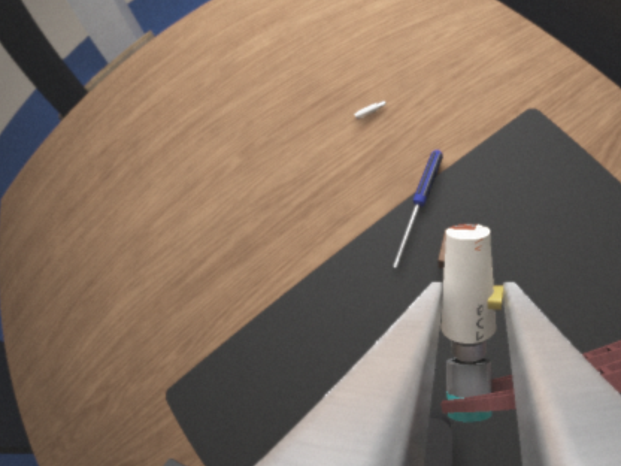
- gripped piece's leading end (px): (468, 351)
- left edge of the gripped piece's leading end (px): (452, 351)
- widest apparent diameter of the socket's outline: 35 px
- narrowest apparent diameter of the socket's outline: 6 px
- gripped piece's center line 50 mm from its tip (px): (468, 235)
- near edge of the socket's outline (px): (469, 363)
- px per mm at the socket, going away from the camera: 0.4
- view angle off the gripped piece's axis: 50°
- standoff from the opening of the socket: 4 mm
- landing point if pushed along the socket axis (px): (469, 361)
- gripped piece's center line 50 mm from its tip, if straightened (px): (467, 229)
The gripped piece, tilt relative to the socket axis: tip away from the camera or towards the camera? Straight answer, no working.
away
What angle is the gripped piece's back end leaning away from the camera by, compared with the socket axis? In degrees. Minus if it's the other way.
-31
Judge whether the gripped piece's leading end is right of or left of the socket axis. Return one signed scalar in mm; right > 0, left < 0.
0
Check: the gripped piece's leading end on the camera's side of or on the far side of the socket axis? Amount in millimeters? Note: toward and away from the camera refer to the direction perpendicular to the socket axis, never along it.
Unclear from this view: probably between 13 mm to the camera's side and 2 mm to the far side. A closer look or another angle would help.
